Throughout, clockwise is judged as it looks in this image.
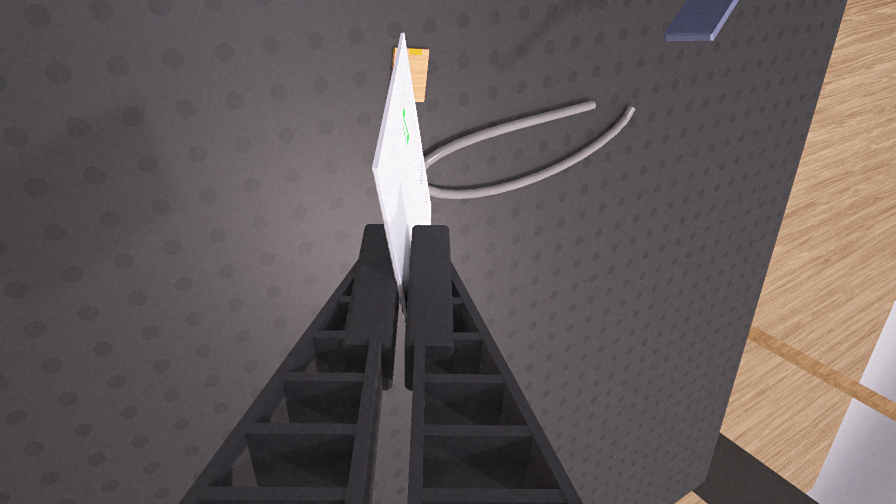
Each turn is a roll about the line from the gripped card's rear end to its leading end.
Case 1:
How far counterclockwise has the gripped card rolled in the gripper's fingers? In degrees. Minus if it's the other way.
+8.8

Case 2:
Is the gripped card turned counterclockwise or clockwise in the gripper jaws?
Counterclockwise
